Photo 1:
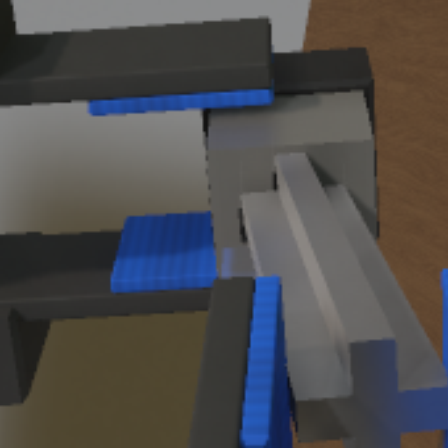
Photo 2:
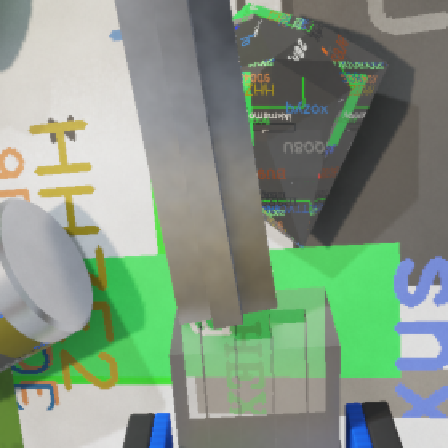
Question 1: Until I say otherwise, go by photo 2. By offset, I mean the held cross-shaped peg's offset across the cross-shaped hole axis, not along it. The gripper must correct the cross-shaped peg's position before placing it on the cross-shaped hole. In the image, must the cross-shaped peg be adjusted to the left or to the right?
To the right
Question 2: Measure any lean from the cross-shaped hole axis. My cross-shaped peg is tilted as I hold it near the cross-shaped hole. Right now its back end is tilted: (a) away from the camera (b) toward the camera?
a
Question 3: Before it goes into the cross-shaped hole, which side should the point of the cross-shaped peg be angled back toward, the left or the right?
It should be angled back toward the left.
